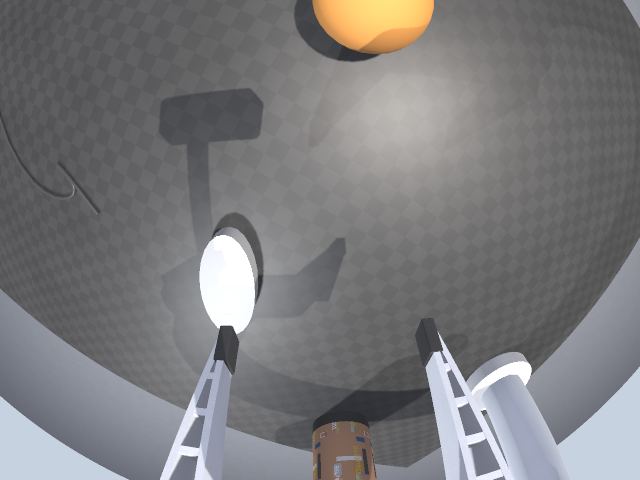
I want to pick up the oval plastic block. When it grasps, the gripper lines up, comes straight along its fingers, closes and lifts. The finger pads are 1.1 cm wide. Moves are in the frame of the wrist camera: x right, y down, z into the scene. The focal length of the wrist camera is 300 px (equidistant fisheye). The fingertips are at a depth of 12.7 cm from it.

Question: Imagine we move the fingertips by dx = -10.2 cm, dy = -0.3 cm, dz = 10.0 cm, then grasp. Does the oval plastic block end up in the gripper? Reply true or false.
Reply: false

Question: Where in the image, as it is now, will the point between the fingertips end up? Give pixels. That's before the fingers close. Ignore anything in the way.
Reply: (197, 286)

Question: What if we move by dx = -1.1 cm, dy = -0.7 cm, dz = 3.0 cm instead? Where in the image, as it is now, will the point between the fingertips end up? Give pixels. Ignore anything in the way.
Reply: (305, 304)

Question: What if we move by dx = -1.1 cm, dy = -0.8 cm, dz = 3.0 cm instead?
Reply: (306, 301)
